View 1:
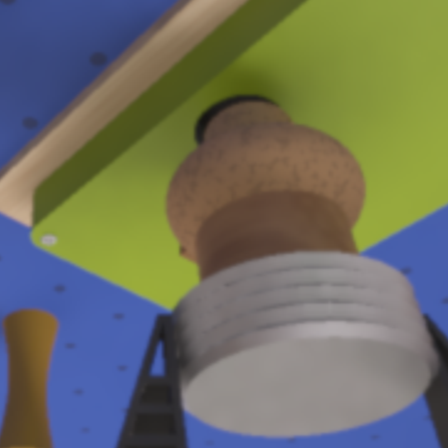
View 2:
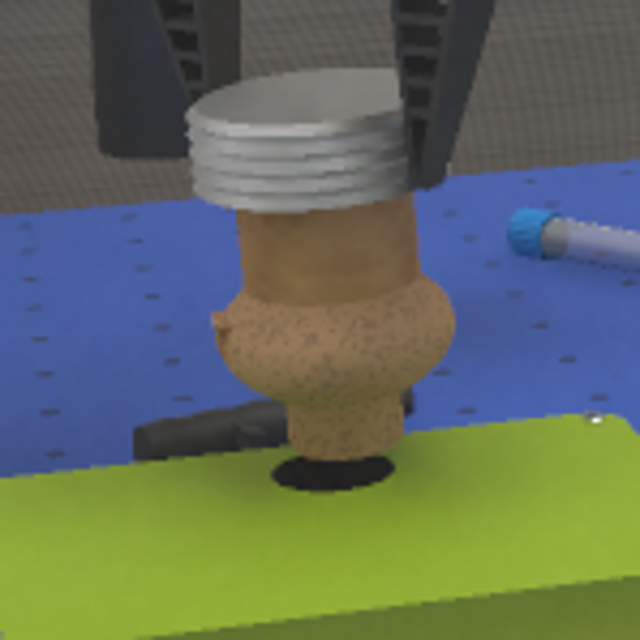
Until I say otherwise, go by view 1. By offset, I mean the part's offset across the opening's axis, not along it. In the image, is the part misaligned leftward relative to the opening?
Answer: No
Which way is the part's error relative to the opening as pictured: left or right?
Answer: Right
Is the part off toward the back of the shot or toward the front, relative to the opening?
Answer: Toward the front
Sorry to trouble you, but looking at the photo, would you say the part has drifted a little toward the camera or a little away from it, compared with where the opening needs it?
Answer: toward
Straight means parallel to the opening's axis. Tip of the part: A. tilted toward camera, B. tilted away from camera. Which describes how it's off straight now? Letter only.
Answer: A
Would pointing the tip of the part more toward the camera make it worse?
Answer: Yes
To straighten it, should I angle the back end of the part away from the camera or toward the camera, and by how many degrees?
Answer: Toward the camera, 2 degrees
